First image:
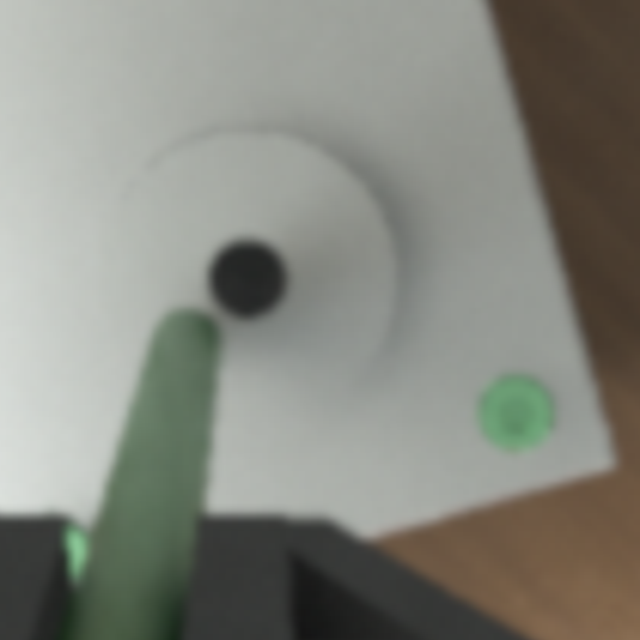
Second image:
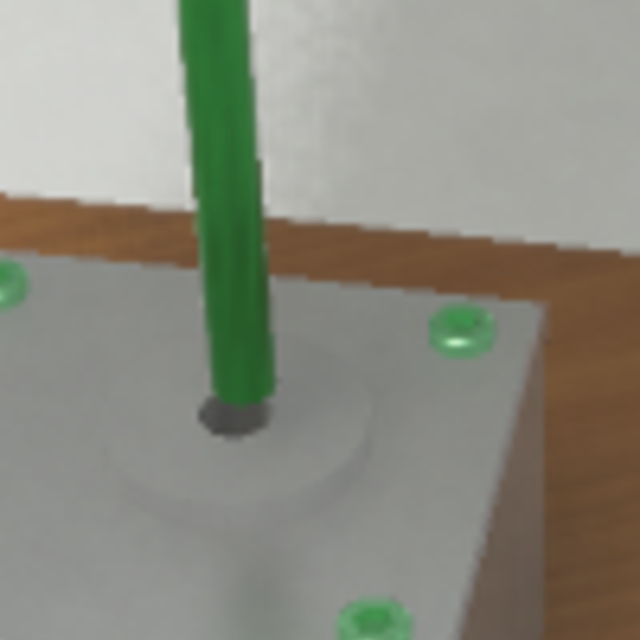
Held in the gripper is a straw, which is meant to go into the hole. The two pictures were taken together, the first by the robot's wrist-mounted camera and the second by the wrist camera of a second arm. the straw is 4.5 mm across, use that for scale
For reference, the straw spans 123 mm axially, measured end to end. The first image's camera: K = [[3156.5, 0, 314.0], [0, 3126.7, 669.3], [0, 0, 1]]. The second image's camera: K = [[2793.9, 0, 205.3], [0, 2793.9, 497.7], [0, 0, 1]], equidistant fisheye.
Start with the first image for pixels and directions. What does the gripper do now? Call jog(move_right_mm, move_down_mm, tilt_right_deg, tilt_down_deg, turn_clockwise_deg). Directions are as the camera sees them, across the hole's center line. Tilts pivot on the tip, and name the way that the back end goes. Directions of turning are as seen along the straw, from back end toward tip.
jog(3.8, -3.4, 0, 0, 0)
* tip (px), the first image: (187, 343)
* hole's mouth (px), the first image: (247, 278)
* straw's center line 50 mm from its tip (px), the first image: (163, 459)
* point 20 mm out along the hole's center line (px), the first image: (246, 309)
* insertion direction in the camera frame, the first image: [-0.02, -0.21, 0.98]
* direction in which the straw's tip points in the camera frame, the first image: [-0.02, -0.21, 0.98]
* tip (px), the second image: (244, 384)
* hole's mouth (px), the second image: (235, 413)
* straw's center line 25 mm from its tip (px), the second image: (218, 77)
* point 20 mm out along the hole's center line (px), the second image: (215, 184)
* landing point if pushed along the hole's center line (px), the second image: (250, 458)
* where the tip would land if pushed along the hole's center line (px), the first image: (189, 331)
